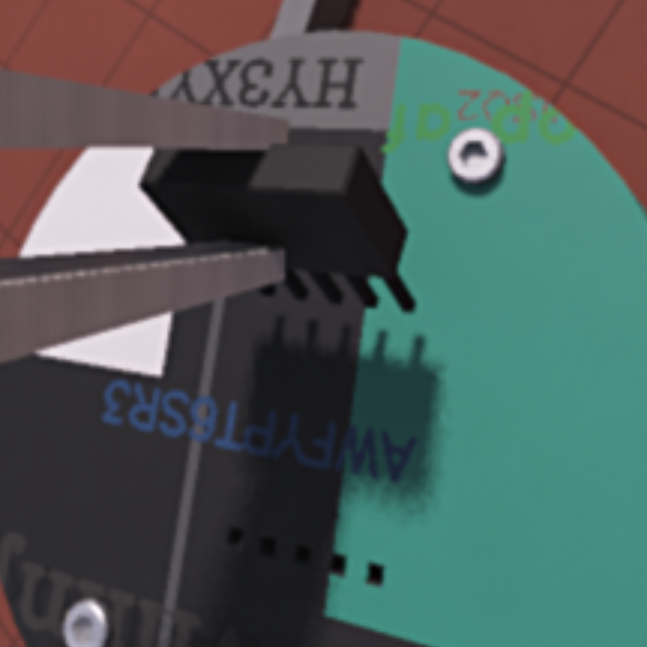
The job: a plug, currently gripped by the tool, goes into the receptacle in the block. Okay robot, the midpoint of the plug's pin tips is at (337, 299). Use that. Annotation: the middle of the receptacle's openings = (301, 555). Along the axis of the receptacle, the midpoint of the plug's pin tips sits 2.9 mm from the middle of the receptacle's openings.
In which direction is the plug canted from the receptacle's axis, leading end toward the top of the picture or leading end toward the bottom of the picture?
down

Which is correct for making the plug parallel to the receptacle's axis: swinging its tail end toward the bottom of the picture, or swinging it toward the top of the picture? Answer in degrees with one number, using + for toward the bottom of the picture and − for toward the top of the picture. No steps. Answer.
+21

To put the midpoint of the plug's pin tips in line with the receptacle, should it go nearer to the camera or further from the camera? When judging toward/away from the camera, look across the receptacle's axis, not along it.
further

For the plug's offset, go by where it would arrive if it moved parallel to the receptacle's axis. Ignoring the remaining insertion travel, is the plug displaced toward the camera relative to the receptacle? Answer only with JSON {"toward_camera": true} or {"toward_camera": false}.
{"toward_camera": true}

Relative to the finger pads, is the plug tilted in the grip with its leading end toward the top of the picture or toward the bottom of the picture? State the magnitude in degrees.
down, 36 deg

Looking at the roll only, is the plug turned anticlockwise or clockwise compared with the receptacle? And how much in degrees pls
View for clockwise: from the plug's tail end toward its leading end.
0 deg
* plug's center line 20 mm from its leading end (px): (248, 173)
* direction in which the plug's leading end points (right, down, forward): [0.42, 0.60, 0.68]
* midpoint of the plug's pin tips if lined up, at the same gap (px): (287, 557)
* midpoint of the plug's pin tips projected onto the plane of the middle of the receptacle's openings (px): (349, 303)
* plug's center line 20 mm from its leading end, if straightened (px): (228, 263)
